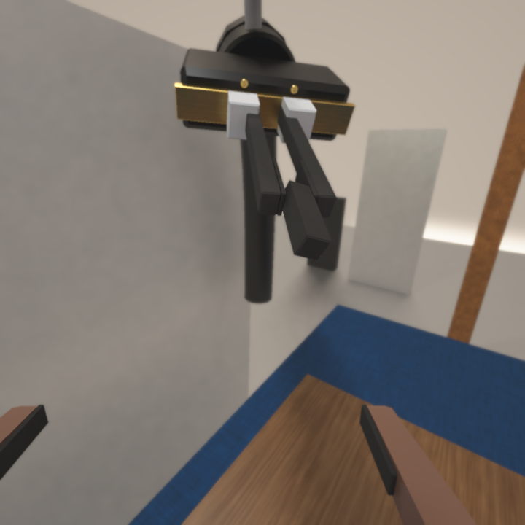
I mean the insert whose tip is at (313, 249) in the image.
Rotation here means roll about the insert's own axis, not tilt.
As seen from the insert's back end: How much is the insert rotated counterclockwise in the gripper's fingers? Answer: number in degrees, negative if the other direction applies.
15

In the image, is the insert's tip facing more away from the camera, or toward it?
Toward

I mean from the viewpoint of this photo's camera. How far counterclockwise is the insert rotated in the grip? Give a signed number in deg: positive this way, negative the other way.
-15
